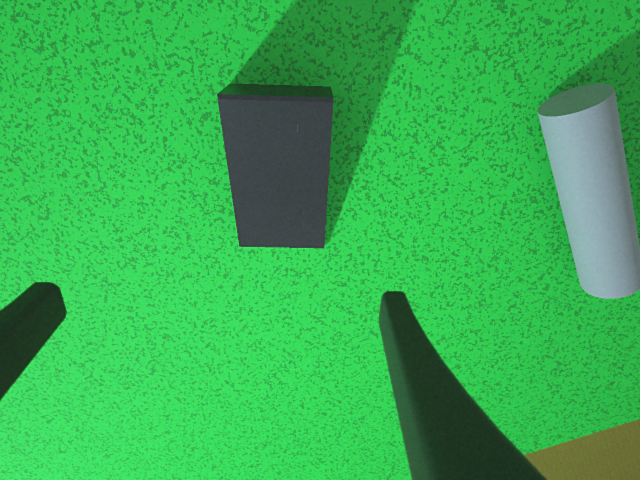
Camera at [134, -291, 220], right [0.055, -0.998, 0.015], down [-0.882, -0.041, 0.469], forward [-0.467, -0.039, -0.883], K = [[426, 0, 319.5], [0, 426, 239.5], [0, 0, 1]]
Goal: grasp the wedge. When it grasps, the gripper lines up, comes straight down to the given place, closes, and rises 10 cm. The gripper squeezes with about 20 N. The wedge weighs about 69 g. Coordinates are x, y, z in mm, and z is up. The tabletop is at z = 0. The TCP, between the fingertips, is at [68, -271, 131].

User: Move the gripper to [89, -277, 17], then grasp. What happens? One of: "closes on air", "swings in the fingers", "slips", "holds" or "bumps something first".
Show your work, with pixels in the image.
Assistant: Open fingertips: [192, 118] and [363, 125]
Their height above the table: 17 mm
Way in: clear.
The fingers overlap it by 13 mm from their tips.
Width at the pads: 48 mm
Once gripped, the pads press on it head-on.
Weight: about 69 g
Center of mass: [279, 155], 18 mm horizontally from the middle of where it's gripped
The pads can hold that.
Answer: holds

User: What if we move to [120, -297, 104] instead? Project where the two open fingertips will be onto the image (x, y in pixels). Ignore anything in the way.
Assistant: [176, 74] and [488, 87]

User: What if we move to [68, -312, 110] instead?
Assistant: [239, 262] and [502, 269]

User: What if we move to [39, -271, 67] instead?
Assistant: [158, 265] and [350, 271]

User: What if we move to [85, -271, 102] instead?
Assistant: [101, 194] and [373, 203]
